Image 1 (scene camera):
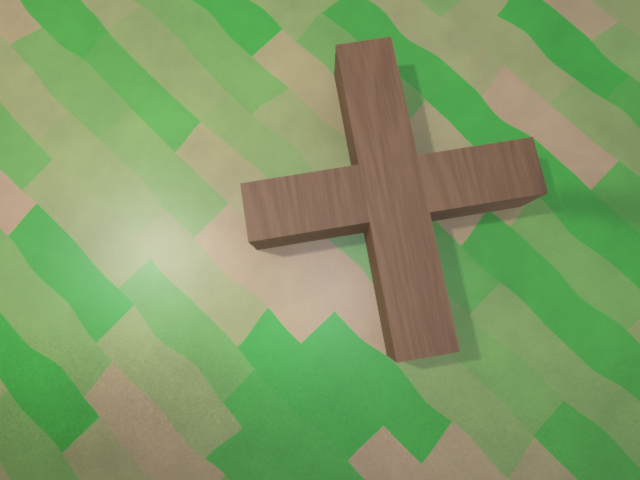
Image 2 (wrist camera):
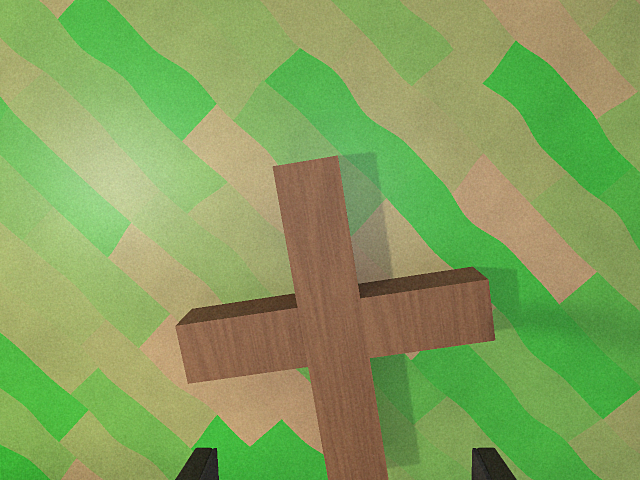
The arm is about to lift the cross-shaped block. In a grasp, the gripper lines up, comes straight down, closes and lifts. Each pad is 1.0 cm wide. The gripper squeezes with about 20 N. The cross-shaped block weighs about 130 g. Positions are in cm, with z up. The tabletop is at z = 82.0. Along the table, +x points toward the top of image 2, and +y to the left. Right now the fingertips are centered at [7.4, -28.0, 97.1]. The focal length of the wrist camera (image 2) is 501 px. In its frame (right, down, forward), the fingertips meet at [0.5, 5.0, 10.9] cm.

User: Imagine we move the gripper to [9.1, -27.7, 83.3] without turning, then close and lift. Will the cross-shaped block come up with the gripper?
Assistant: Yes.
